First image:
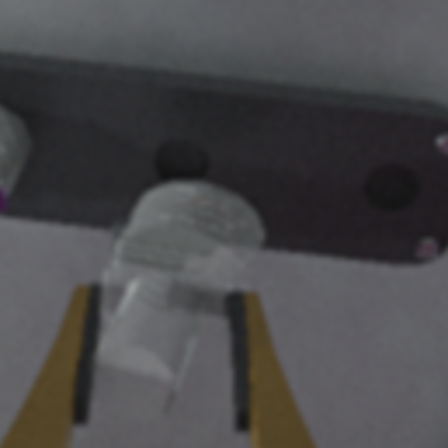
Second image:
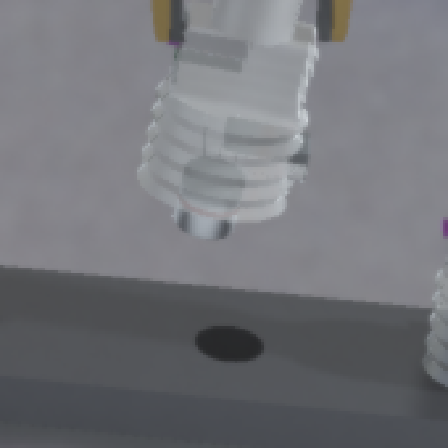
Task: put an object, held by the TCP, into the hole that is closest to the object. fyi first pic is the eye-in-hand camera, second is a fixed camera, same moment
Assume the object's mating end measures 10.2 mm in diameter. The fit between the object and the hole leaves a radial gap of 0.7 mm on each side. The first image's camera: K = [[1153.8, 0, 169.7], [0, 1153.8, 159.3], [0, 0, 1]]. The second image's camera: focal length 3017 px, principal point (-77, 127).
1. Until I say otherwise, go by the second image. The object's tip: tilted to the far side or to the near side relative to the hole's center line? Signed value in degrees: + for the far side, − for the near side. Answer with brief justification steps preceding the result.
If it were straight, the object would be seen about 61° from end-on
It's seen about 60° from end-on
Its rear end leans 61 - 60 = 1° to the near side, so its tip points to the far side
Final answer: 1

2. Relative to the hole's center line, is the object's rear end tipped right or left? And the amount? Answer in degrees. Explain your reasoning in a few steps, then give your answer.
Tip at (203, 223)
30 mm back along its center line: (242, 64)
If it were straight, that would be at (221, 58)
The difference has a component of 21.8 px right
At about 6.32 px/mm, that's 21.8 / 6.32 = 3.4 mm
Its rear end leans asin(3.4 / 30) = 7° that way, so its tip points left
Final answer: 7° right
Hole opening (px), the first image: (180, 162)
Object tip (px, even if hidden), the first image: (204, 212)
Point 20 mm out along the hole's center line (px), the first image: (171, 206)
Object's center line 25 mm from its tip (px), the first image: (178, 273)
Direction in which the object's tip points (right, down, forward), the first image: [0.21, -0.38, 0.90]
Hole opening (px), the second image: (229, 343)
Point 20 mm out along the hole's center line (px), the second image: (241, 239)
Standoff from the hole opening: 22.9 mm
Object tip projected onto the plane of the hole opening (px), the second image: (189, 343)
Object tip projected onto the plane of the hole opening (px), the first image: (212, 161)
